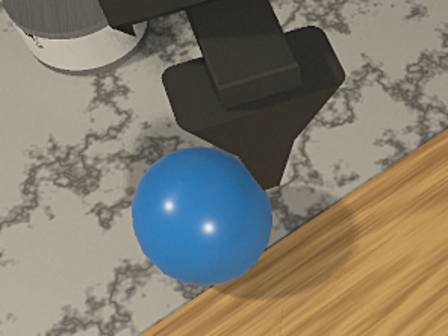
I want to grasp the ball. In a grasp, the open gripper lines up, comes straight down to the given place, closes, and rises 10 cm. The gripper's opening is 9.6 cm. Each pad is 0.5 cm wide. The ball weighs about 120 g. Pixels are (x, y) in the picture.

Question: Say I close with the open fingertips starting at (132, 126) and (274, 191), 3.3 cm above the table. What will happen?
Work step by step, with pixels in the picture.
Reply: Way in: clear.
The fingers overlap it by 2.1 cm from their tips.
They only catch its edge, so the first finger pushes it aside.
Answer: A finger catches its edge, and pushes it aside.
